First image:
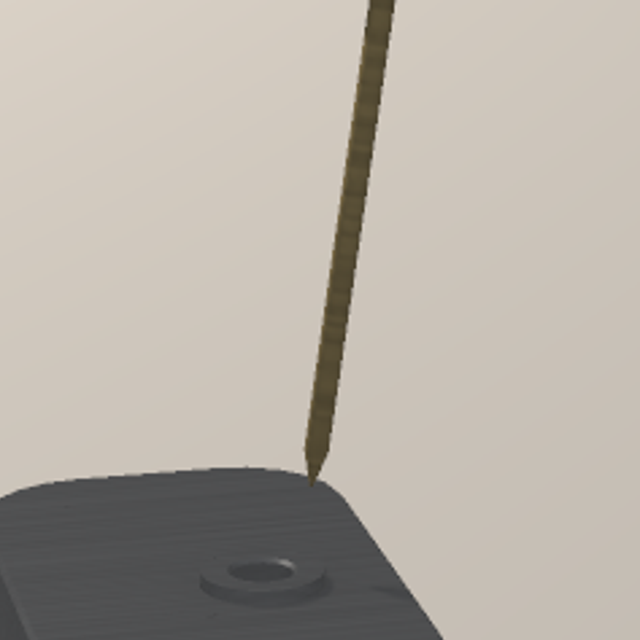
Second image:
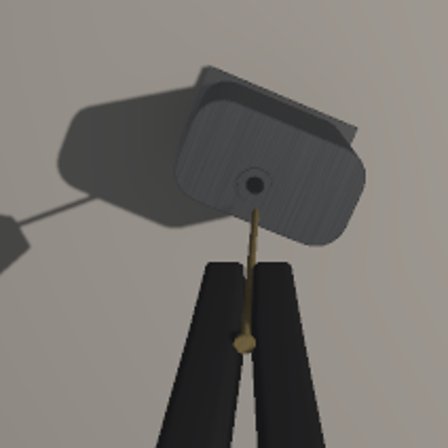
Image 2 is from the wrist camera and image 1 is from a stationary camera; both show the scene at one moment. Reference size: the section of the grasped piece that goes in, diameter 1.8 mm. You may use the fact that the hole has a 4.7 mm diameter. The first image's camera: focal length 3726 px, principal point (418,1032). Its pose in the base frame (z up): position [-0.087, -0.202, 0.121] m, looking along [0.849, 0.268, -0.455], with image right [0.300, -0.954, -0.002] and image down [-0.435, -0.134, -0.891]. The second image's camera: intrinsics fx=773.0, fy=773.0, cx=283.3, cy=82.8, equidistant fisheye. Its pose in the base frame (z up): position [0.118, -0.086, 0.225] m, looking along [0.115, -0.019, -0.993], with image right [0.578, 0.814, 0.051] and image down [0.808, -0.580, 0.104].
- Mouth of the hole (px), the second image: (254,185)
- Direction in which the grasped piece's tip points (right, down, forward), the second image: [0.00, -0.26, 0.97]
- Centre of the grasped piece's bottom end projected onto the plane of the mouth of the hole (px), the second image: (255,202)
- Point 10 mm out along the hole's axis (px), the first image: (259,440)

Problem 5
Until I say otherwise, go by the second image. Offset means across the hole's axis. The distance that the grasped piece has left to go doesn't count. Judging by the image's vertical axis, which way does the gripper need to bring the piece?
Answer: Up

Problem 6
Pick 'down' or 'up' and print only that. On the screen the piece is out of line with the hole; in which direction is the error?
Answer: down
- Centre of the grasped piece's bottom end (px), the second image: (255,208)
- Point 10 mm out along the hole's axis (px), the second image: (255,194)
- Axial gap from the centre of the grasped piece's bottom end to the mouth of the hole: 5.5 mm
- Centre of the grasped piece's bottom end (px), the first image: (311,486)

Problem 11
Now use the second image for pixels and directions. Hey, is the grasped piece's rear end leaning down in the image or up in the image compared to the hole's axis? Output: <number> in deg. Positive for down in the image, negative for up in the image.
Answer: 9
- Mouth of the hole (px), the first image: (262,569)
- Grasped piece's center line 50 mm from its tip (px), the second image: (247,309)
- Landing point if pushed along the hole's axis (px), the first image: (312,556)
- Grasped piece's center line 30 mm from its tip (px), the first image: (370,80)

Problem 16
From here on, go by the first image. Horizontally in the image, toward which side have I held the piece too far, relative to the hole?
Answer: The right.

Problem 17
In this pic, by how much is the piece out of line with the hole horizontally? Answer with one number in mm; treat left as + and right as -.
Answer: -3.7 mm
